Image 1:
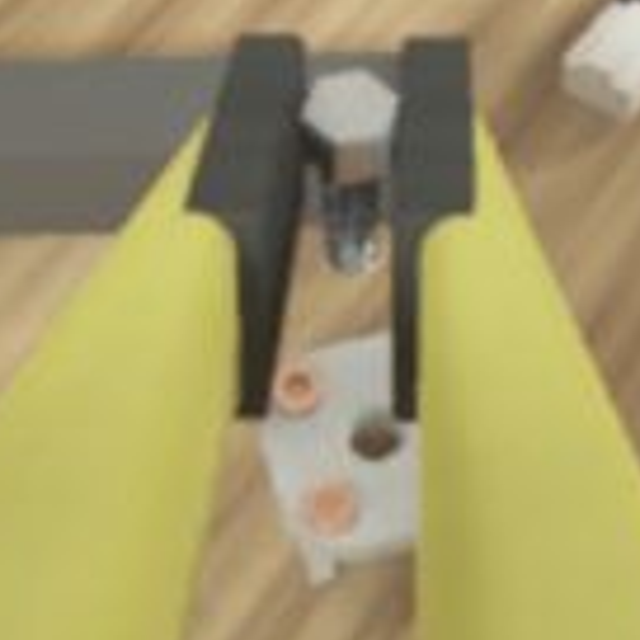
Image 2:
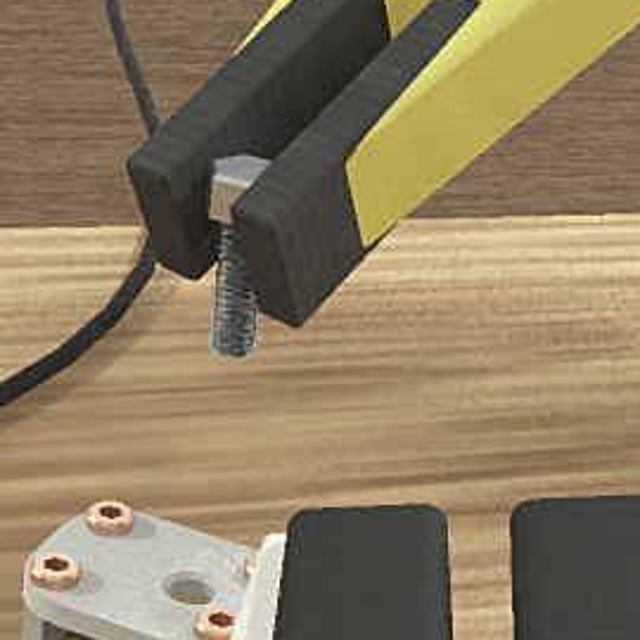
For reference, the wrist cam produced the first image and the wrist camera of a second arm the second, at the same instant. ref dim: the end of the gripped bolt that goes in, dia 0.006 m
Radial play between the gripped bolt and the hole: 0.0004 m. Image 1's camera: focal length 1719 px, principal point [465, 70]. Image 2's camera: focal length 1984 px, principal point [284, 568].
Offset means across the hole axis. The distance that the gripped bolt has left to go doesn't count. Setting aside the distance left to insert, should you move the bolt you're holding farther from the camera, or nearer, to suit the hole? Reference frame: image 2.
Farther
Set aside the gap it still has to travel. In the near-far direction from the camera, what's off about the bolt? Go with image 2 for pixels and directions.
It's too near the camera.
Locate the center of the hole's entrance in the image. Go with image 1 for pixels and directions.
[374, 433]
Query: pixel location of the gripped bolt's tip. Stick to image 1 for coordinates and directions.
[350, 254]
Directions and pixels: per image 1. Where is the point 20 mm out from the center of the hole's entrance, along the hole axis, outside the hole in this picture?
[372, 342]
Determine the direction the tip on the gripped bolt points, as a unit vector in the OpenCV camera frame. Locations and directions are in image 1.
[-0.05, 0.67, 0.74]
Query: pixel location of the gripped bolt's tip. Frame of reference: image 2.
[232, 350]
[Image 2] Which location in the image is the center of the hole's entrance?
[192, 587]
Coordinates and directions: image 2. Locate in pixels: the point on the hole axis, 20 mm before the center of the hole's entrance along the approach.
[206, 460]
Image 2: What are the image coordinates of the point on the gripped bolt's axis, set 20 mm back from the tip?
[246, 200]
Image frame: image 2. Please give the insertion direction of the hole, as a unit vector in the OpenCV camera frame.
[-0.12, 0.84, 0.53]
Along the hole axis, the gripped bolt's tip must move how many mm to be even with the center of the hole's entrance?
36.9 mm
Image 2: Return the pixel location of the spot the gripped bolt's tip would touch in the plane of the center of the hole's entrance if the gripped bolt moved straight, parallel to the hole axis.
[203, 593]
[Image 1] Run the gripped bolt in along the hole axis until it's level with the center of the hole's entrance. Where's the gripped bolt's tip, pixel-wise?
[358, 433]
